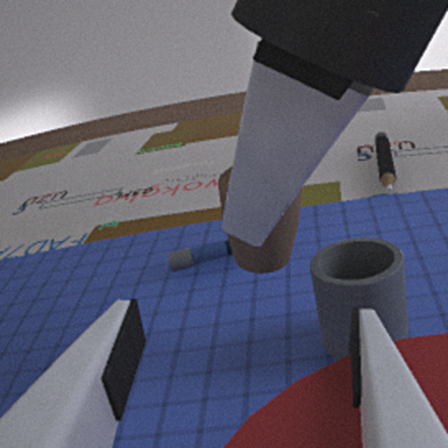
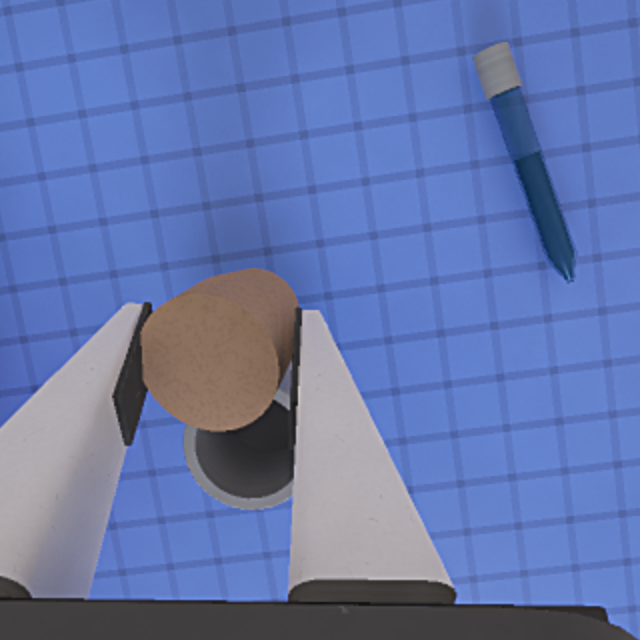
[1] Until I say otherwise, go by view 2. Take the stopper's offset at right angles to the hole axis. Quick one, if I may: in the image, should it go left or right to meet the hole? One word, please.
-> left
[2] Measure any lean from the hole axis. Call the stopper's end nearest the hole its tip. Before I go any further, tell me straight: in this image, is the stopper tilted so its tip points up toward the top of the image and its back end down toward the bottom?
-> Yes
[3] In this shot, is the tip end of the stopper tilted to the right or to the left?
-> It's tilted to the right.
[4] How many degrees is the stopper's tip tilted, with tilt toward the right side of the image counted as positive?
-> 8°
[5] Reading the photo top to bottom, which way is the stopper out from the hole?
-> Toward the top
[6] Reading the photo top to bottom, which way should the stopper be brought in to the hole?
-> Toward the bottom
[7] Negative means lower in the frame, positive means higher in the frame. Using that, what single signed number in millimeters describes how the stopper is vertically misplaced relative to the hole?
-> +33.6 mm
